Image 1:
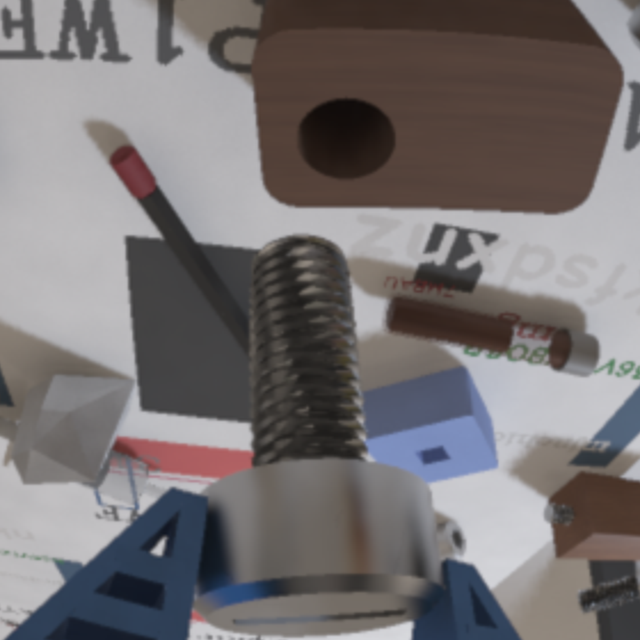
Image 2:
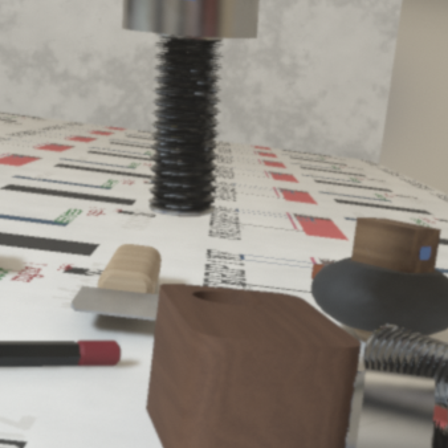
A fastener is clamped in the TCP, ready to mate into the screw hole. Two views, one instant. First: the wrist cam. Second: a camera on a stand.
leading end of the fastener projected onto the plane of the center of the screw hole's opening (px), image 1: (303, 195)
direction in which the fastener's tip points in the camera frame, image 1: [-0.06, -0.86, 0.51]
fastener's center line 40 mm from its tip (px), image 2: (189, 36)
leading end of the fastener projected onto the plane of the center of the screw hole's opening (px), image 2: (172, 287)
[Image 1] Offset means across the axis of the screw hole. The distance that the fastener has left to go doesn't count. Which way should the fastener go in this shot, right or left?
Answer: It should go right.
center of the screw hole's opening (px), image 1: (346, 140)
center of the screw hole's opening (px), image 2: (227, 298)
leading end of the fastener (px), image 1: (299, 265)
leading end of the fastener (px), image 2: (181, 210)
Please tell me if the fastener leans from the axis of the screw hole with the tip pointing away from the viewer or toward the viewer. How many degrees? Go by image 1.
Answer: toward, 4°
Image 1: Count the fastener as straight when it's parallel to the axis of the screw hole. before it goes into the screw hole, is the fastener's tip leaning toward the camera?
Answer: yes
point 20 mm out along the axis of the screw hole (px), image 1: (347, 214)
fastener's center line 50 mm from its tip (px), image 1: (317, 577)
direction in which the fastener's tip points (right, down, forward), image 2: [-0.08, 0.97, 0.25]
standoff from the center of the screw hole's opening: 18 mm
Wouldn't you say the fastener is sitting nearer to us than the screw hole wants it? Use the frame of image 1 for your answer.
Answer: No
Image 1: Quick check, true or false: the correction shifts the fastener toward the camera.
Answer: True
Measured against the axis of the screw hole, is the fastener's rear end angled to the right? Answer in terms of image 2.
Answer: no
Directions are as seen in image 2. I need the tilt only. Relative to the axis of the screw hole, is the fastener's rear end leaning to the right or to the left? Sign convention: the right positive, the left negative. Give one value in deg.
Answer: -4
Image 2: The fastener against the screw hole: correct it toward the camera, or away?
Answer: toward the camera
